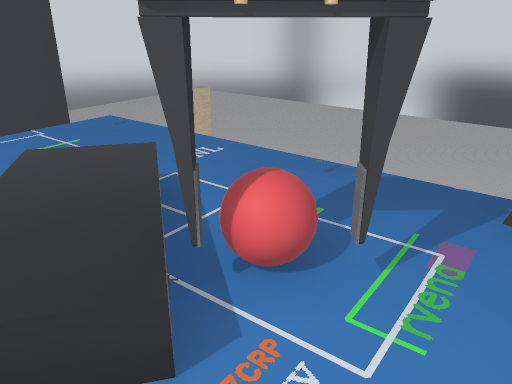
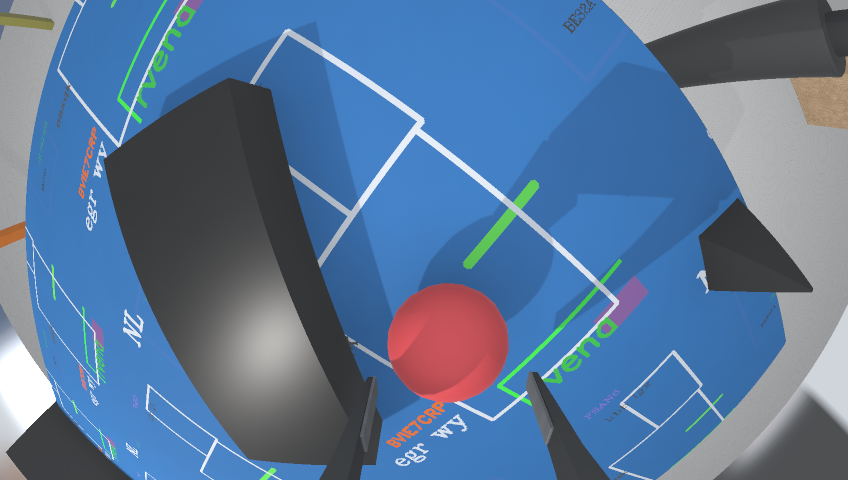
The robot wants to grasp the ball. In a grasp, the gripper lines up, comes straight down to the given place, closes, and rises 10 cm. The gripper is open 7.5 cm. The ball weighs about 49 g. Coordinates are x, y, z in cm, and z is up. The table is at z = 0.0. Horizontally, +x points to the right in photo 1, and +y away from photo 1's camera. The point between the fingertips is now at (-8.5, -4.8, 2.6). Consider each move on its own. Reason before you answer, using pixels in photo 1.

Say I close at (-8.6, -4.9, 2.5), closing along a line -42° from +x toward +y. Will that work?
Open fingertips: (221, 221) and (340, 272)
Their height above the table: 2.5 cm
Way in: a finger hits the ball at (227, 190).
Answer: No.

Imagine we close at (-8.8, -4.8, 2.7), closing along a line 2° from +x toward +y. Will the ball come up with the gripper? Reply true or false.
Open fingertips: (194, 239) and (345, 237)
Their height above the table: 2.7 cm
Way in: clear.
The fingers overlap it by 1.7 cm from their tips.
They meet a corner or a slope.
That's too steep for friction to hold.
Answer: false

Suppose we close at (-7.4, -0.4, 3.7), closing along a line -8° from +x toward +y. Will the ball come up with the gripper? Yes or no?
Open fingertips: (230, 183) and (358, 190)
Their height above the table: 3.7 cm
Way in: clear.
The fingers overlap it by 1.2 cm from their tips.
They meet a corner or a slope.
That's too steep for friction to hold.
Answer: No

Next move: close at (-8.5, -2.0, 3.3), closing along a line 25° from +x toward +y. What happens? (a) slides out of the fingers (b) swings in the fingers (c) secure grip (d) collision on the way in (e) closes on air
Open fingertips: (209, 217) and (330, 194)
Their height above the table: 3.3 cm
Way in: clear.
The fingers overlap it by 2.1 cm from their tips.
Width at the pads: 5.1 cm
Once gripped, the pads press on it about 10° from head-on.
Weight: about 49 g
Center of mass: (268, 216), 0.1 cm horizontally from the middle of where it's gripped
The pads can hold that.
Answer: c

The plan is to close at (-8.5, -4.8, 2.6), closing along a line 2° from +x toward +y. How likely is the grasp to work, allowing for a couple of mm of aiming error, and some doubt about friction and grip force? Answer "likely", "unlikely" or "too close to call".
Open fingertips: (201, 241) and (352, 239)
Their height above the table: 2.6 cm
Way in: clear.
The fingers overlap it by 1.8 cm from their tips.
They only catch its edge, so the first finger pushes it aside.
Answer: unlikely

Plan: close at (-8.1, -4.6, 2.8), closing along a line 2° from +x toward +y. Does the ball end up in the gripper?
Open fingertips: (208, 237) and (358, 235)
Their height above the table: 2.8 cm
Way in: clear.
The fingers overlap it by 1.8 cm from their tips.
They only catch its edge, so the first finger pushes it aside.
Answer: No.

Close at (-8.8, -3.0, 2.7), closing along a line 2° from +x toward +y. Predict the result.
Open fingertips: (199, 223) and (339, 221)
Their height above the table: 2.7 cm
Way in: clear.
The fingers overlap it by 2.6 cm from their tips.
Width at the pads: 5.3 cm
Once gripped, the pads press on it about 10° from head-on.
Weight: about 49 g
Center of mass: (268, 216), 0.8 cm horizontally from the middle of where it's gripped
The pads can hold that.
Answer: It's held firmly, and lifts cleanly.

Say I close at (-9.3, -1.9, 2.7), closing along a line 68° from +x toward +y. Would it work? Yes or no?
Open fingertips: (231, 245) and (280, 190)
Their height above the table: 2.7 cm
Way in: clear.
The fingers overlap it by 2.7 cm from their tips.
Width at the pads: 5.3 cm
Once gripped, the pads press on it head-on.
Weight: about 49 g
Center of mass: (268, 216), 0.6 cm horizontally from the middle of where it's gripped
The pads can hold that.
Answer: Yes
